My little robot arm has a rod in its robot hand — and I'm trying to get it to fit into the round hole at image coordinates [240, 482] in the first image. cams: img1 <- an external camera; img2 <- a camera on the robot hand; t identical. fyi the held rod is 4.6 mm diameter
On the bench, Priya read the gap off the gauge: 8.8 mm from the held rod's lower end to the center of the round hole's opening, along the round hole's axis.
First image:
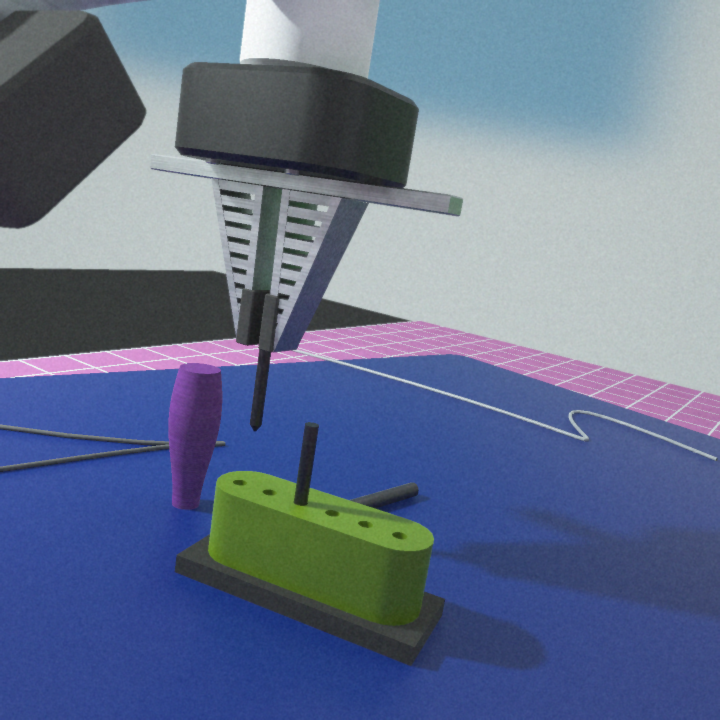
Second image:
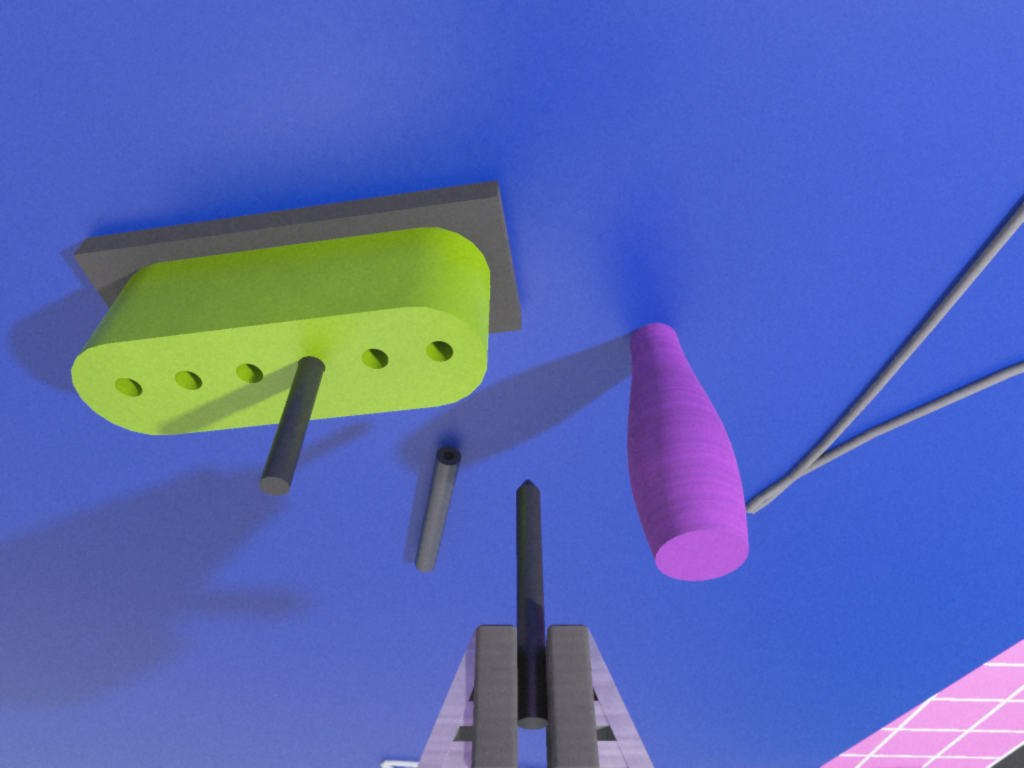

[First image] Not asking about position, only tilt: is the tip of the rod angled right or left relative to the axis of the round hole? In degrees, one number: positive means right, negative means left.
0
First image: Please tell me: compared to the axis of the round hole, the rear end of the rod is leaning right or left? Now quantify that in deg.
0°
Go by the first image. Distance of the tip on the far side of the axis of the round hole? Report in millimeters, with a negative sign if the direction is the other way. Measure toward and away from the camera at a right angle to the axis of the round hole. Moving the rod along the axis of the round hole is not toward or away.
29.6
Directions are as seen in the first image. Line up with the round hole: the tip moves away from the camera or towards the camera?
Towards
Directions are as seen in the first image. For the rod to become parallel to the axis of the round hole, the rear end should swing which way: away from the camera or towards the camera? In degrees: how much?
0°
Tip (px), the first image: (254, 431)
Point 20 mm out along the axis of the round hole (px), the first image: (247, 427)
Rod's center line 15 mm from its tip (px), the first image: (259, 393)
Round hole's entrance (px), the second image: (439, 351)
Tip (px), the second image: (527, 481)
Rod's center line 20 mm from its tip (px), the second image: (529, 572)
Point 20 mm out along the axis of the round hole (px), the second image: (429, 435)
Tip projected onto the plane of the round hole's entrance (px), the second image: (527, 446)
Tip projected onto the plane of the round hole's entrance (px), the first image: (252, 452)
